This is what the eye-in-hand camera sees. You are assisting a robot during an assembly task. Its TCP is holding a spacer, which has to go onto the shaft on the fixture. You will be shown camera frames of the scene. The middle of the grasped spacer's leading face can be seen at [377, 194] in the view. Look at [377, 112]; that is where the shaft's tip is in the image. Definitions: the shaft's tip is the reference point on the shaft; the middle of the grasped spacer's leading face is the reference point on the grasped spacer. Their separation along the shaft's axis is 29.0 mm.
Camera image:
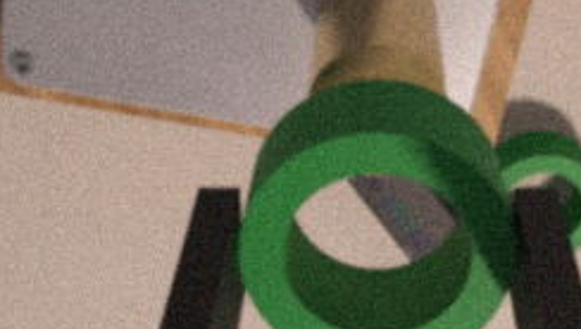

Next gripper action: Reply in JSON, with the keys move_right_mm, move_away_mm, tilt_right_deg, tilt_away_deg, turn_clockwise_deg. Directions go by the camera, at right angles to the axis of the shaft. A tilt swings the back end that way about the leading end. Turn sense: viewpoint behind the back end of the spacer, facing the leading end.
{"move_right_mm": 0.0, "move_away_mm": 0.0, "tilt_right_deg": 0, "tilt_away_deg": 0, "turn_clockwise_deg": 0}
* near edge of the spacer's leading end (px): [377, 78]
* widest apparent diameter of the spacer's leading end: 252 px
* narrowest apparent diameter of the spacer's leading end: 221 px
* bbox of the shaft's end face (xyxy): [305, 45, 448, 175]
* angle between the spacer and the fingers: 0 degrees
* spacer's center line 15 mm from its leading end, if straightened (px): [377, 247]
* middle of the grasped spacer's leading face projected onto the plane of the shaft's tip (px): [377, 112]
